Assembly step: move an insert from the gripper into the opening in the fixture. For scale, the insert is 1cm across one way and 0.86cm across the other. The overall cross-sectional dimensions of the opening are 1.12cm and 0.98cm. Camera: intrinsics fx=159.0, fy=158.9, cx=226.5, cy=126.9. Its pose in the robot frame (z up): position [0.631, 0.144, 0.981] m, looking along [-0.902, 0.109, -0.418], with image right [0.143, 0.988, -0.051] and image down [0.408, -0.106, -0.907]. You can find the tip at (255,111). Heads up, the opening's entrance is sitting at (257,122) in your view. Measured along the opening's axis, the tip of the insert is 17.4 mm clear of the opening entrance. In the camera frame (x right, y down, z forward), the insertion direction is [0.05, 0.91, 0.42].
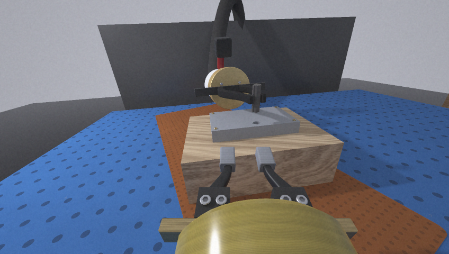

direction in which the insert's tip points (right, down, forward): [0.04, 0.87, 0.49]
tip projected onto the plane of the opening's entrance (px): (255,123)
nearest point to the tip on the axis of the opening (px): (257,110)
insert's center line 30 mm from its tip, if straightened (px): (256,87)

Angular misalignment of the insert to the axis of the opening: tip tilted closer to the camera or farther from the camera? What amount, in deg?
farther, 4 deg

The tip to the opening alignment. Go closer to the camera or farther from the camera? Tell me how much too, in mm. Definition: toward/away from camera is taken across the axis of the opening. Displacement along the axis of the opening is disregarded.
Hard to tell from this view: probably between 4.0 mm closer and 10.0 mm farther. I'd look again from closer, or from another side.

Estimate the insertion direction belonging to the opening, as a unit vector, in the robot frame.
[0.00, 0.00, -1.00]

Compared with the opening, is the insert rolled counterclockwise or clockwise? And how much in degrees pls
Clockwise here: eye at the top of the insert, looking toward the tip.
Unclear from this view: somewhere between 38 deg clockwise and 20 deg counterclockwise. I'd look again from closer, or from another side.

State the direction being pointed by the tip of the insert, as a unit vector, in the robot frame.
[-0.08, 0.00, -1.00]

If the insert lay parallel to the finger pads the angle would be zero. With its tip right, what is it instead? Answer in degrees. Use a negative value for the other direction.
1
